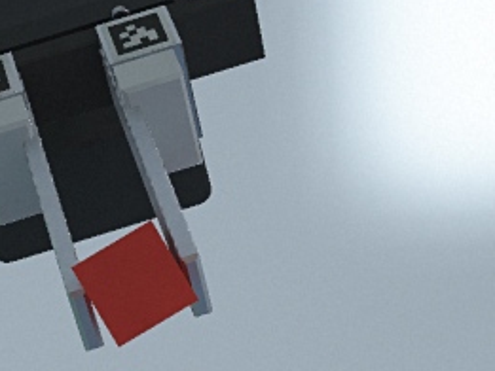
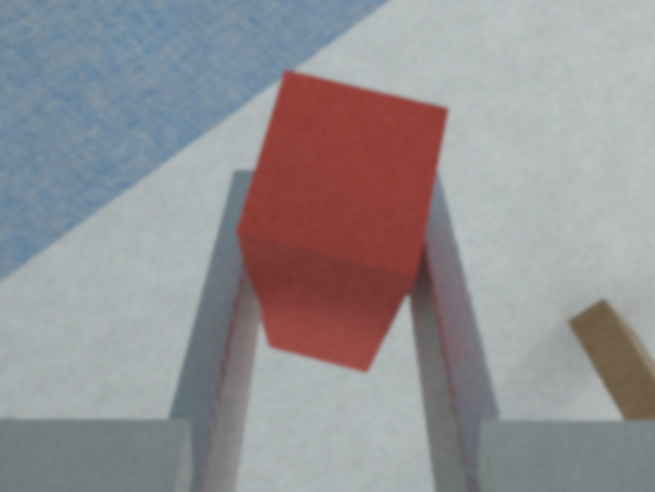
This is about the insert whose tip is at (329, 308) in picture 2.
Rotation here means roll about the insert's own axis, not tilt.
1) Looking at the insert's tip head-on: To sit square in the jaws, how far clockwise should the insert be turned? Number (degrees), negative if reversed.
13

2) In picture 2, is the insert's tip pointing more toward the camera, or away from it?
Away
